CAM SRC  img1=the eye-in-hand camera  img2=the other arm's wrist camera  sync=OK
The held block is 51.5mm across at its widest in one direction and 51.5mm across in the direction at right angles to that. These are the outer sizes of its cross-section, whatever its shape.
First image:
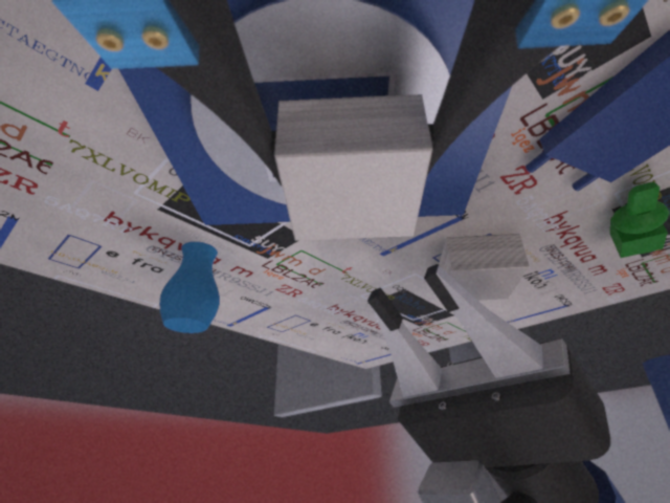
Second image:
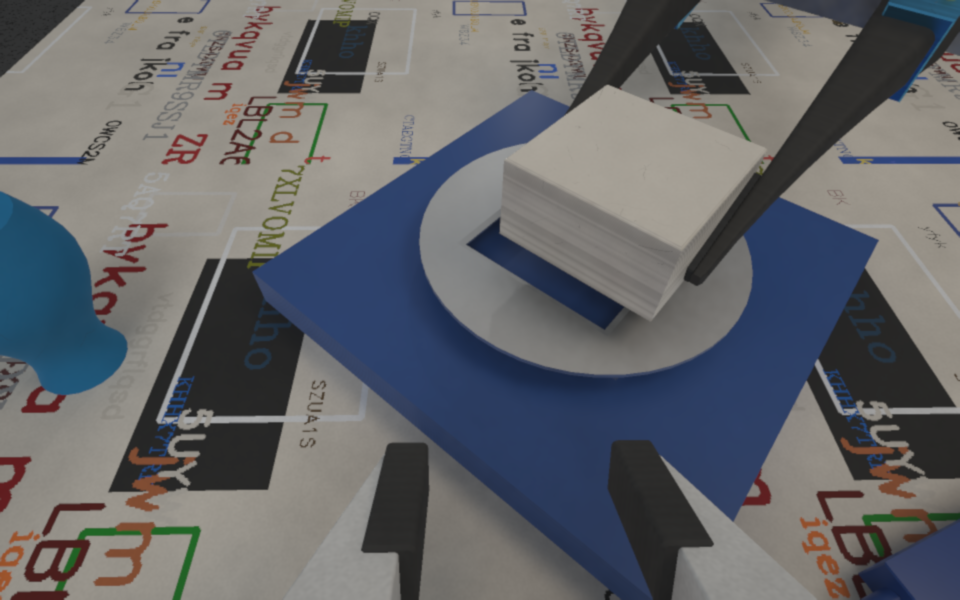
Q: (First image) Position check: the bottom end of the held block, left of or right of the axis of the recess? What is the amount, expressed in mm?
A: Right, 11.4 mm
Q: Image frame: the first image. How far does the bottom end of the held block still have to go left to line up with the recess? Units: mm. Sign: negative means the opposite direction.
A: +11.4
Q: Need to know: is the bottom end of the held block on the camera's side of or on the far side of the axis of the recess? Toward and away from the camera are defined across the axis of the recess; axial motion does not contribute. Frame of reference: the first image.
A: Camera's side
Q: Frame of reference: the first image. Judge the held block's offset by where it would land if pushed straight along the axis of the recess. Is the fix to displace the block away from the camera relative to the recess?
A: Yes
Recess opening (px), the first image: (323, 134)
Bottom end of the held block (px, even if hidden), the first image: (351, 149)
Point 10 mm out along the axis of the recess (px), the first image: (323, 151)
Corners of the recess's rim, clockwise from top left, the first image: (248, 84), (390, 77), (382, 174), (273, 179)
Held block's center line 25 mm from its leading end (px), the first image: (353, 196)
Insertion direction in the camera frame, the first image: [-0.01, -0.85, 0.52]
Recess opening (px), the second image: (578, 237)
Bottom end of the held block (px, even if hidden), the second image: (616, 229)
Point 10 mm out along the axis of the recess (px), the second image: (583, 214)
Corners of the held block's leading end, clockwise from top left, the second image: (502, 234), (591, 159), (727, 223), (649, 320)
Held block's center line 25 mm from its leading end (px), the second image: (635, 161)
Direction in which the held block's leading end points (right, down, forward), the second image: [-0.01, 0.63, 0.77]
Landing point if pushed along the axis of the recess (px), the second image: (609, 252)
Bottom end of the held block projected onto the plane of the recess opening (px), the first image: (350, 132)
